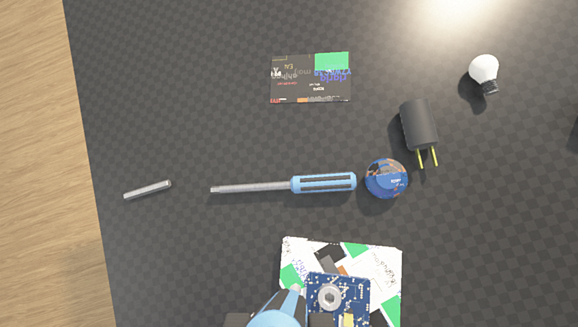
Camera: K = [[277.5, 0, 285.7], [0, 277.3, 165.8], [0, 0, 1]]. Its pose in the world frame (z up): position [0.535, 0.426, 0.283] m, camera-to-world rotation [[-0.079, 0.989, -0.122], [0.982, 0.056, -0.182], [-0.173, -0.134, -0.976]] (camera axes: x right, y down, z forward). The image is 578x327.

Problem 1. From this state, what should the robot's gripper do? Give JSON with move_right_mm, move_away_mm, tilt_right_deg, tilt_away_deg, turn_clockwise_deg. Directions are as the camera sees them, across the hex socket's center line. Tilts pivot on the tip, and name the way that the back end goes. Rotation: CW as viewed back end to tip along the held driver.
{"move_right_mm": 27.0, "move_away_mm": 8.4, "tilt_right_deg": -3, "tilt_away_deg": 12, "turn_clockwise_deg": 5}
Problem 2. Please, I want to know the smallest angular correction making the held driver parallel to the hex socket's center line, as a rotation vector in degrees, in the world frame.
[5, 11, 0]
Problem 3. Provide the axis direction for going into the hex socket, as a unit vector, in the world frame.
[0.00, 0.00, -1.00]
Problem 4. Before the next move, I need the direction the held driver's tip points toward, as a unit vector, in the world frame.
[0.19, -0.08, -0.98]
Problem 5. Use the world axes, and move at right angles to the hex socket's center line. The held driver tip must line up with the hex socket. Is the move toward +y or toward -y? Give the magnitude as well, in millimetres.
25.1 mm +y
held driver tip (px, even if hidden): (295, 289)
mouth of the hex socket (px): (329, 298)
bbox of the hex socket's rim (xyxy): [324, 293, 334, 304]
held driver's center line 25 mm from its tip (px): (294, 293)
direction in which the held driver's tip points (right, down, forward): [0.07, 0.31, 0.95]
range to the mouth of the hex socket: 25.9 cm
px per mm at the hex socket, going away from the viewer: 1.2
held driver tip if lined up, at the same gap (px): (328, 312)
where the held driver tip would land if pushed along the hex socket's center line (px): (300, 278)
